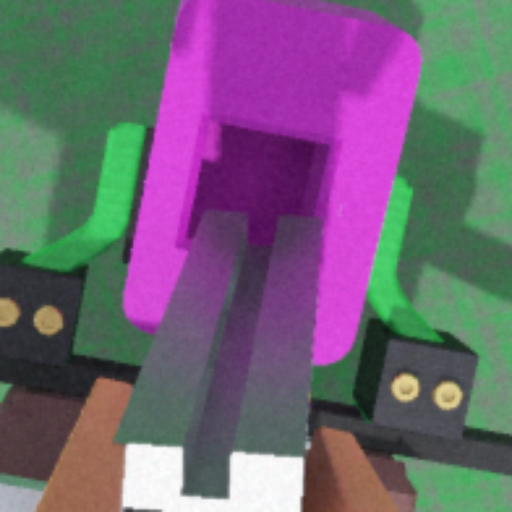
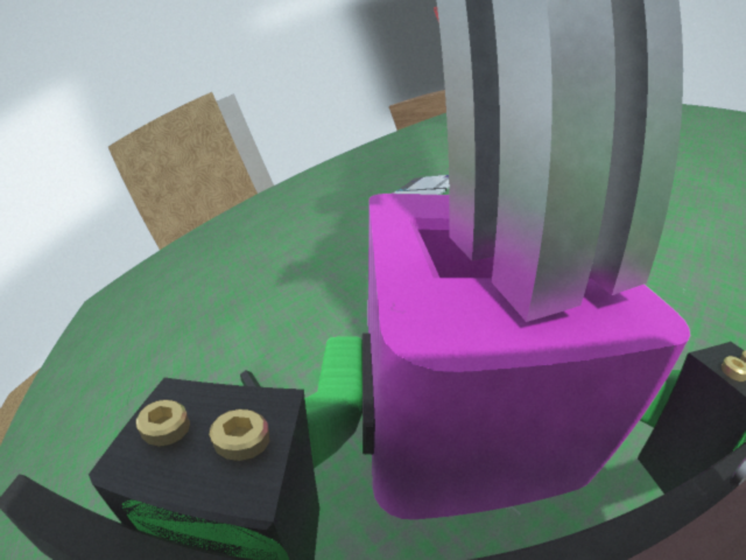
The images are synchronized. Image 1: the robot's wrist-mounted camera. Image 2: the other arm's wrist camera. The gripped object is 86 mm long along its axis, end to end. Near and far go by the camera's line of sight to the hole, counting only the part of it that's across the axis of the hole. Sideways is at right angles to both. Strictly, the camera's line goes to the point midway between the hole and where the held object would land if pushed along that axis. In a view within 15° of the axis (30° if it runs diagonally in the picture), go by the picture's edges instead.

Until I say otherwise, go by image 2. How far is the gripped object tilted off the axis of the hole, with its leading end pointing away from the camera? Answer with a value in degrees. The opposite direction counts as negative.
6
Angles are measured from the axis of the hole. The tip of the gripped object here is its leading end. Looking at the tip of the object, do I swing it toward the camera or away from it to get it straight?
Toward
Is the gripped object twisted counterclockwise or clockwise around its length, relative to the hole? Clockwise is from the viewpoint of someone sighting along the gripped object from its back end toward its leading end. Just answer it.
counterclockwise
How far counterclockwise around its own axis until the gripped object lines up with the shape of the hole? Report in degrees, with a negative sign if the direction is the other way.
-9
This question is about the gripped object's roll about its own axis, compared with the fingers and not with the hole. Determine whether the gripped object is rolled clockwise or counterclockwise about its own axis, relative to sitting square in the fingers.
counterclockwise
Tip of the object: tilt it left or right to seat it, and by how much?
Left by 4°
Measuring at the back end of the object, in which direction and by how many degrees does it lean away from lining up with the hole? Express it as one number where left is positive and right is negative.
+4°
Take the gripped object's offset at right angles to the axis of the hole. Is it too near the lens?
Yes
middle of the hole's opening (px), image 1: (257, 194)
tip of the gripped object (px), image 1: (260, 269)
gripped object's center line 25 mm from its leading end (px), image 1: (249, 323)
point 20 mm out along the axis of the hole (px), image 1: (264, 223)
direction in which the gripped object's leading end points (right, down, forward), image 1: [0.11, -0.30, 0.95]
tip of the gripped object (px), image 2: (547, 257)
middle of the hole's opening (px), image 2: (491, 242)
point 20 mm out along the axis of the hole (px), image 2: (506, 116)
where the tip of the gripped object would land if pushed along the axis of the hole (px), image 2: (541, 278)
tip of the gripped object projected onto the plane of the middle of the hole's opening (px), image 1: (259, 264)
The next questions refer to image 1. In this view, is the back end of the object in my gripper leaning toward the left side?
Yes
